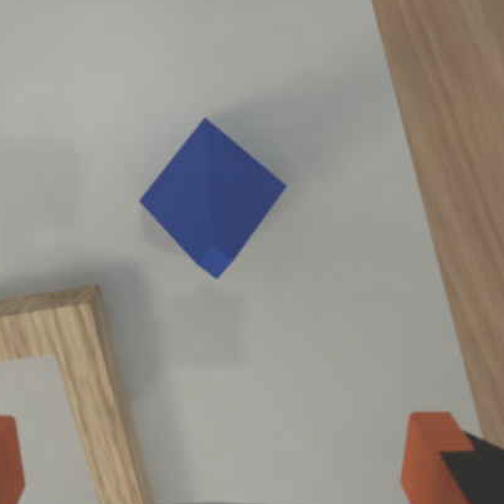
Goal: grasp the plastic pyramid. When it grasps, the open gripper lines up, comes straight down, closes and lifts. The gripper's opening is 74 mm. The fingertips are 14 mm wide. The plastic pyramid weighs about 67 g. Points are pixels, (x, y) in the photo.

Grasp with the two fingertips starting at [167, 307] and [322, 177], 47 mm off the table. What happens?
It's held firmly, and lifts cleanly.
